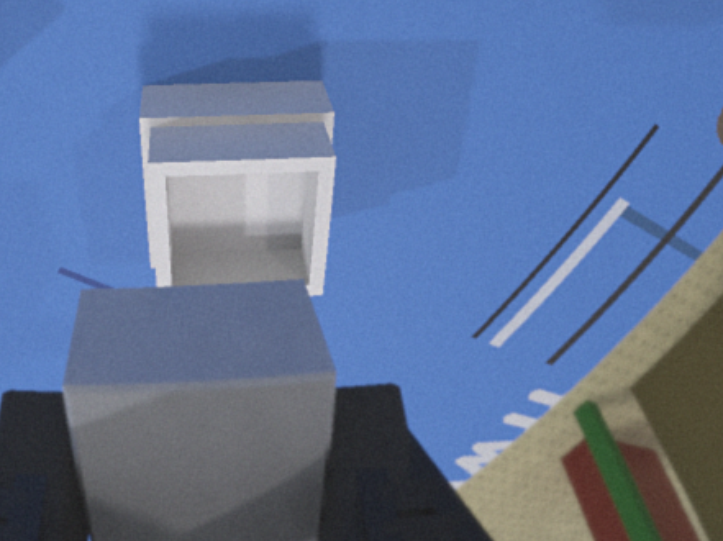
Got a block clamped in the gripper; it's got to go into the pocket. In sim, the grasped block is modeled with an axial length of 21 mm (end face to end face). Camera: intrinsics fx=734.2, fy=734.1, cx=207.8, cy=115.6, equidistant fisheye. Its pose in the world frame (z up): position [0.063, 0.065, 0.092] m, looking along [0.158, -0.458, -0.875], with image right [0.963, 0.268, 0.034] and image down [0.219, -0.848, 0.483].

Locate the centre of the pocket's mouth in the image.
[241, 234]
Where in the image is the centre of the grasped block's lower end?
[196, 371]
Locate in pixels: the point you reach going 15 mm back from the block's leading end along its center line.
[201, 446]
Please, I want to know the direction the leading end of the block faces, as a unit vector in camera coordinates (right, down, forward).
[-0.06, -0.28, 0.96]
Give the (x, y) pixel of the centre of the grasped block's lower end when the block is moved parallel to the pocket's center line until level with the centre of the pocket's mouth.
[190, 178]
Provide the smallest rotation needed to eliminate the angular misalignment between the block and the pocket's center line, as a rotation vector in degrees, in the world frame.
[12, 2, 0]
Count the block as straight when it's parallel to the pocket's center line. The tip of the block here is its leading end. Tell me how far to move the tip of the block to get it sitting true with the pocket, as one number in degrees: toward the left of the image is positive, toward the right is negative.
-2.1°
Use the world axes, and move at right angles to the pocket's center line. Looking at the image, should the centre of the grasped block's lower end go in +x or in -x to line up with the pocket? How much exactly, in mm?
+x, 12.9 mm
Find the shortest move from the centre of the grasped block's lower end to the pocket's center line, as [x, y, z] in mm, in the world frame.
[12.9, -10.3, 0.0]
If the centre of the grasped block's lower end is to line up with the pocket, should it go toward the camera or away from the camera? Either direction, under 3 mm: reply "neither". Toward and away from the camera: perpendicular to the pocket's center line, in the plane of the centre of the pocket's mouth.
Away
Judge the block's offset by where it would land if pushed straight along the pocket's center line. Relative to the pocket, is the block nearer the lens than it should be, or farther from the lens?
Nearer
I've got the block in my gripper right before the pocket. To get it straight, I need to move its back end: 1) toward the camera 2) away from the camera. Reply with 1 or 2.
2
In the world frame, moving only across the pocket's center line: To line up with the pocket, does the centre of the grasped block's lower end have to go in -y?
Yes
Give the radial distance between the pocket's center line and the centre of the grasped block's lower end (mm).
16.5 mm
